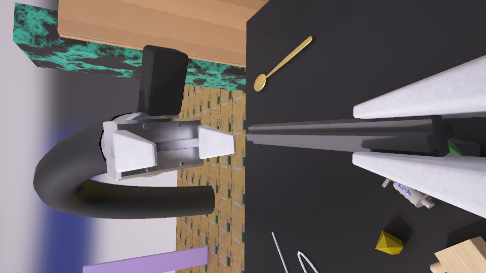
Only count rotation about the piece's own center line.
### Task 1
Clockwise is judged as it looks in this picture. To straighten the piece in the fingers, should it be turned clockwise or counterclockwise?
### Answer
clockwise
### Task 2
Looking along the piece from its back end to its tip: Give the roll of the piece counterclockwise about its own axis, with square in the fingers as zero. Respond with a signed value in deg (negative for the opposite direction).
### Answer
23
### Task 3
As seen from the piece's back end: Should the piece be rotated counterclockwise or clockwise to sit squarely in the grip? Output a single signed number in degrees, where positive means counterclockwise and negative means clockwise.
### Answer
-23
